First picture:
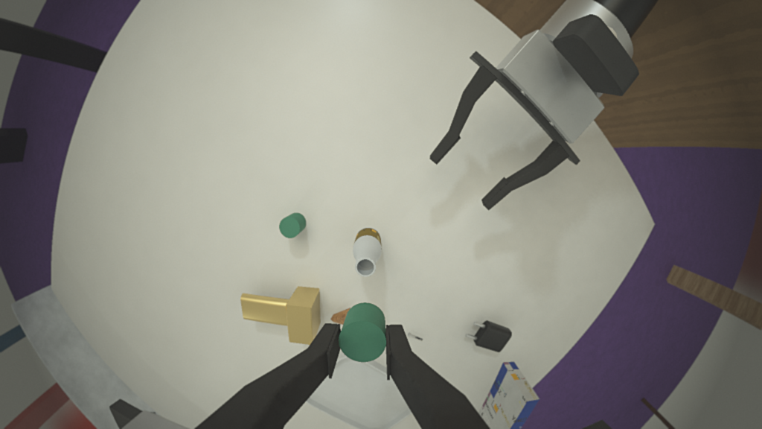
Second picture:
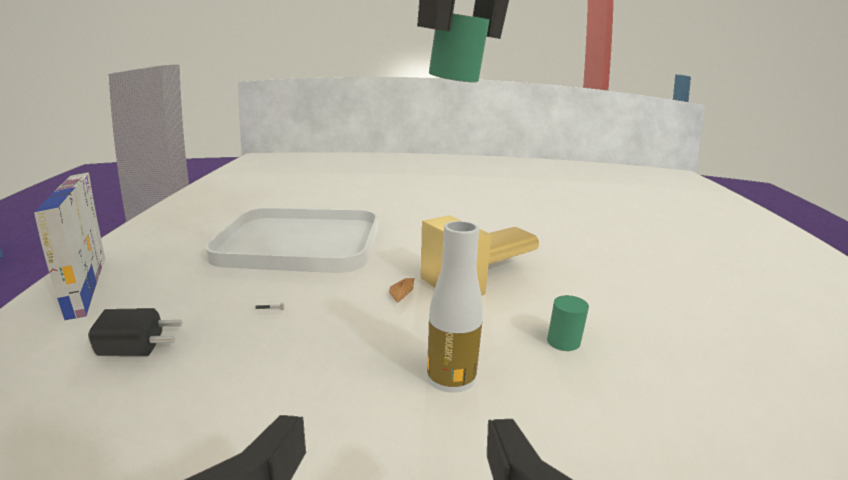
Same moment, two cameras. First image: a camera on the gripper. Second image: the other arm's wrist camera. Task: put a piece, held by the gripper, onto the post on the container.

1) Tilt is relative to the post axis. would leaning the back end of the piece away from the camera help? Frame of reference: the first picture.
yes

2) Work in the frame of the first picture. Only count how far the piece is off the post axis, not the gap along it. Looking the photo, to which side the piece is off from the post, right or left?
Right

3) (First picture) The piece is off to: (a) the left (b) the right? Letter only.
b

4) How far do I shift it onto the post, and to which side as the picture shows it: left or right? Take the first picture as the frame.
2.8 mm to the left

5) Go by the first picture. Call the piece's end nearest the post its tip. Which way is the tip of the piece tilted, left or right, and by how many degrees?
Right, 2 degrees

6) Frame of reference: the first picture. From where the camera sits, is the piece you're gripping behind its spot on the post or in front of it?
Behind

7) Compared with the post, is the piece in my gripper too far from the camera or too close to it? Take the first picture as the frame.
It's too far from the camera.
